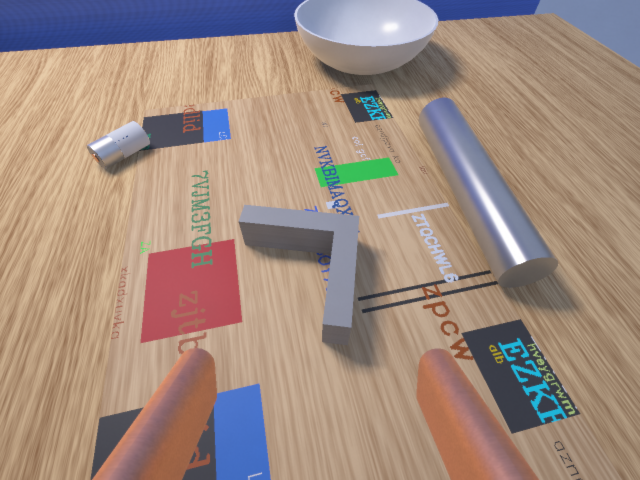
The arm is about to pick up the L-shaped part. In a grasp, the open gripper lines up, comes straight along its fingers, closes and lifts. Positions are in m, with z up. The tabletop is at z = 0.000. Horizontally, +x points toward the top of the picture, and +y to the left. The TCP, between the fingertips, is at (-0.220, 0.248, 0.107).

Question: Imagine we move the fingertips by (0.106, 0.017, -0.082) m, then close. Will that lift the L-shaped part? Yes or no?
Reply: No

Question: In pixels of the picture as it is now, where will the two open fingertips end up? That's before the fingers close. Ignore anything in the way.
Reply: (246, 256) and (340, 257)

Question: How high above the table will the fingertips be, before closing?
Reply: 0.025 m

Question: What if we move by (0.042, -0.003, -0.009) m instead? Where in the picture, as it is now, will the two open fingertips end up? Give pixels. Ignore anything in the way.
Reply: (245, 283) and (401, 283)

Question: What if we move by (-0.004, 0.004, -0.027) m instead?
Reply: (219, 409) and (392, 409)

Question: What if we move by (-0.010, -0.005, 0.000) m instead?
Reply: (225, 411) and (437, 411)

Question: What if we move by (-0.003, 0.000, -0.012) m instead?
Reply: (223, 396) and (410, 396)
